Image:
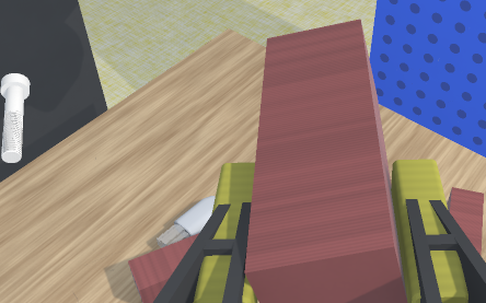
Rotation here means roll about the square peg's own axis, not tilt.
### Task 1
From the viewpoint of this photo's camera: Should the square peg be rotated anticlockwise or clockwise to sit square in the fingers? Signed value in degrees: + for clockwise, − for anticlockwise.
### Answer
12
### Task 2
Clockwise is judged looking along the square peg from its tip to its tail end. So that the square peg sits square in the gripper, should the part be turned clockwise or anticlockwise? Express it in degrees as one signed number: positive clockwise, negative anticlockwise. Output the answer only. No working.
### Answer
-12
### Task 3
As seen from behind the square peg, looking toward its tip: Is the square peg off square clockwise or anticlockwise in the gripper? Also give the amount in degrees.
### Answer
12 degrees anticlockwise
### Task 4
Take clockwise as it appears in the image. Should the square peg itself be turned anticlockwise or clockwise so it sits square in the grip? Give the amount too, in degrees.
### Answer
12 degrees clockwise
